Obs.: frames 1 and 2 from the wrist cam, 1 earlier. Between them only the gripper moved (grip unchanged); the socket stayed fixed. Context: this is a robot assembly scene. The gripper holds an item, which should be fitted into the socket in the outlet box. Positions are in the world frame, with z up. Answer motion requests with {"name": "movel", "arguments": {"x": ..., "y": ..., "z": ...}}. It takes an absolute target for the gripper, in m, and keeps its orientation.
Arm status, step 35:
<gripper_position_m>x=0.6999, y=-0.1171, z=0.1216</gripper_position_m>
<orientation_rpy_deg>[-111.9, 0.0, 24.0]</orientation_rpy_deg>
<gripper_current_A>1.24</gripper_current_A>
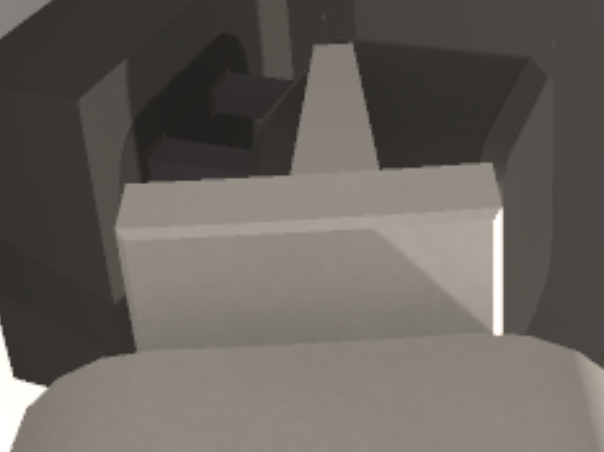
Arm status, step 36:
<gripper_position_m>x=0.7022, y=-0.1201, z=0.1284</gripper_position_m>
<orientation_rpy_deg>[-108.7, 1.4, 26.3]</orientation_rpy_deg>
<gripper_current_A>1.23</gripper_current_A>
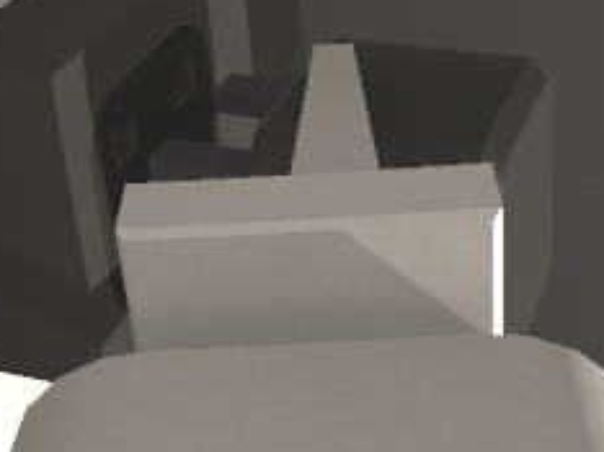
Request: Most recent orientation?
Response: [-108.7, 1.4, 26.3]
